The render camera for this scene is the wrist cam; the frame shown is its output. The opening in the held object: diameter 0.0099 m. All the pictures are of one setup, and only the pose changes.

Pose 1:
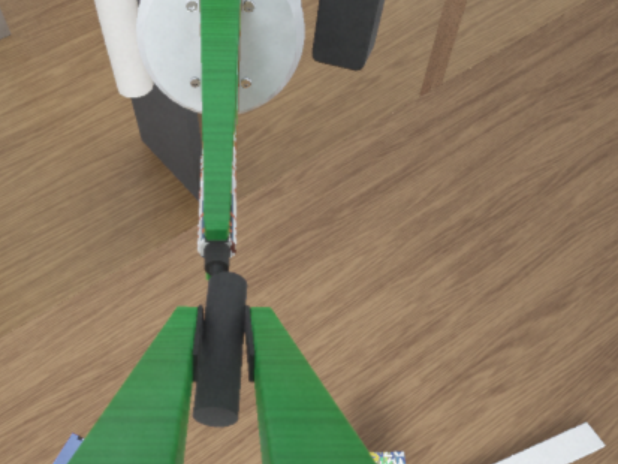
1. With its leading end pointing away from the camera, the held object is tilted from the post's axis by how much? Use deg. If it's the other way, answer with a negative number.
0

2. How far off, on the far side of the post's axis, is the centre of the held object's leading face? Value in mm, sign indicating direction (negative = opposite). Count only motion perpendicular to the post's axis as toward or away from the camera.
0.4
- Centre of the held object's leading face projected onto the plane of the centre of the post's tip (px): (227, 282)
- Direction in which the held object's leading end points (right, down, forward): [0.07, -0.83, 0.55]

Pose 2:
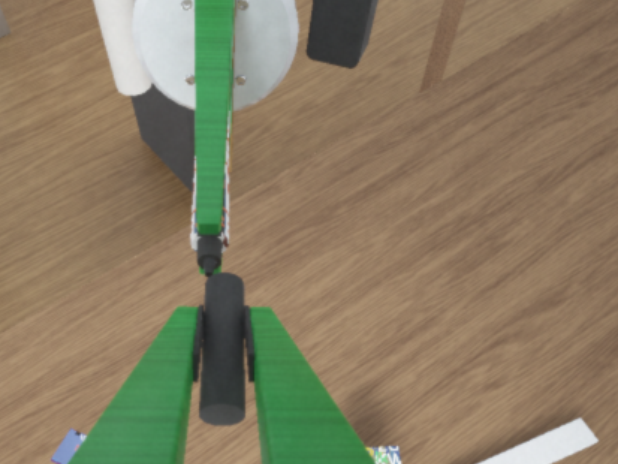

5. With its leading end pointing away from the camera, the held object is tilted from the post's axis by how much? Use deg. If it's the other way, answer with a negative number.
3

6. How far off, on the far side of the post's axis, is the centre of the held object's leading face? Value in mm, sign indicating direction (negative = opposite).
-0.6
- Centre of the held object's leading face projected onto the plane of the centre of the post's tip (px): (224, 273)
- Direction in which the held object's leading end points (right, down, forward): [0.01, -0.81, 0.59]

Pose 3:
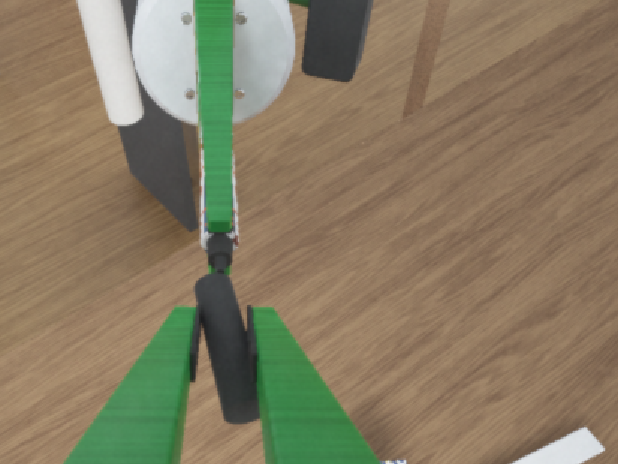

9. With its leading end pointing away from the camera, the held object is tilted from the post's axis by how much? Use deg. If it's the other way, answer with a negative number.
0

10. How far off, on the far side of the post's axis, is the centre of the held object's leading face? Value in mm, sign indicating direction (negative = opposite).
1.9
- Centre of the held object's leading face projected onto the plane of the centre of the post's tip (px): (212, 277)
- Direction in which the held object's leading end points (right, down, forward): [-0.21, -0.79, 0.58]

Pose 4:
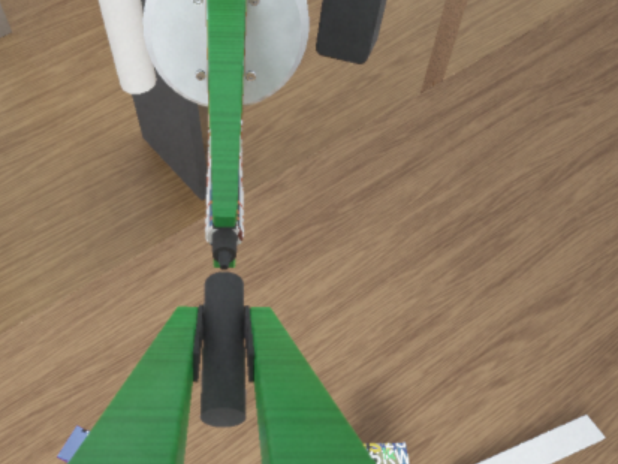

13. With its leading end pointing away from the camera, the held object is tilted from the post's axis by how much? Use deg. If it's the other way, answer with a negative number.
0

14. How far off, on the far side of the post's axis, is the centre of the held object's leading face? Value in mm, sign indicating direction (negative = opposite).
0.0
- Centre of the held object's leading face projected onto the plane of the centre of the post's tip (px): (224, 267)
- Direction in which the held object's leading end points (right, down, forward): [0.00, -0.83, 0.55]

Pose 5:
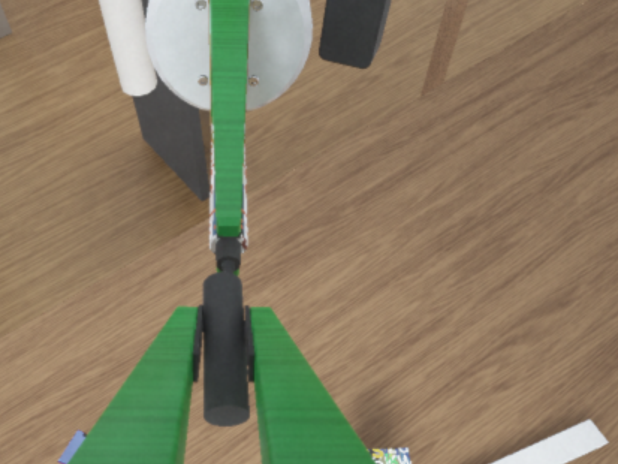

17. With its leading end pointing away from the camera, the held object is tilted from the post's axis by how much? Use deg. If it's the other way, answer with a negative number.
1

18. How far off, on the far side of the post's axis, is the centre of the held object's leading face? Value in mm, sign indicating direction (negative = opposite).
-0.1
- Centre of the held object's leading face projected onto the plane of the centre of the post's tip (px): (222, 276)
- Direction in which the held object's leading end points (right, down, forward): [-0.03, -0.82, 0.57]

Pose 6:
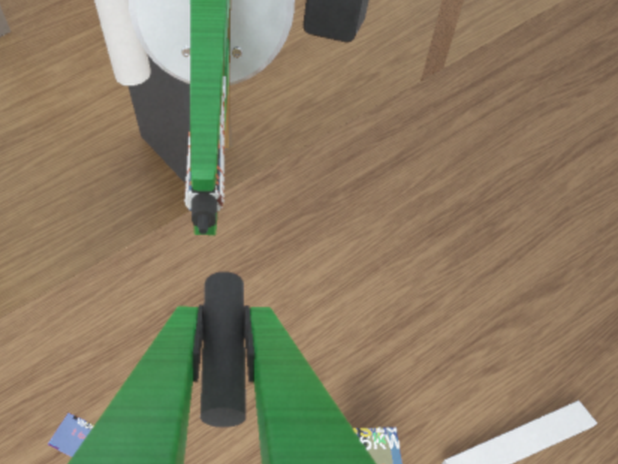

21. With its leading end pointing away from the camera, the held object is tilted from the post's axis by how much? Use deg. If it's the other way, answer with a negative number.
0

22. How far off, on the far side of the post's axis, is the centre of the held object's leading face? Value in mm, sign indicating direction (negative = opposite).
6.8
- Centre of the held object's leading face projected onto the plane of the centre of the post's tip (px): (224, 247)
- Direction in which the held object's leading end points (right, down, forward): [0.00, -0.83, 0.55]

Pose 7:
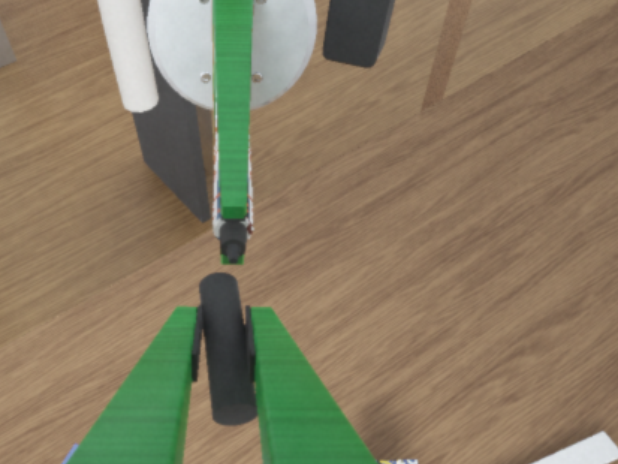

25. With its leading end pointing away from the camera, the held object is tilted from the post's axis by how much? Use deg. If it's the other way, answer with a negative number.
0

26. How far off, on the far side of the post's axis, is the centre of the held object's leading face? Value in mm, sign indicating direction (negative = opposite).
9.3
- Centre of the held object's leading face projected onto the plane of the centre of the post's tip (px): (218, 282)
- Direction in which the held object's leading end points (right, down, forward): [-0.11, -0.81, 0.58]

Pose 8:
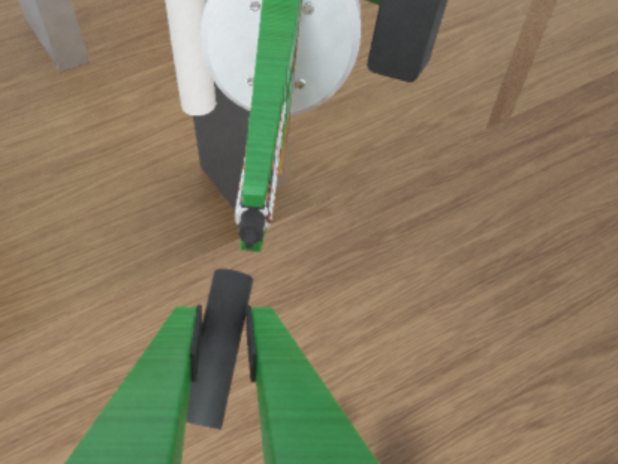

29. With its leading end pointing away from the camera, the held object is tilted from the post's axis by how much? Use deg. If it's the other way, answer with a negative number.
-30

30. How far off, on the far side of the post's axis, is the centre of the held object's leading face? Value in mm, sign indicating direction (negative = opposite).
-2.7
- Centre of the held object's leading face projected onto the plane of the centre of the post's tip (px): (240, 237)
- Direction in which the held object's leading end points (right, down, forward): [0.21, -0.97, 0.12]
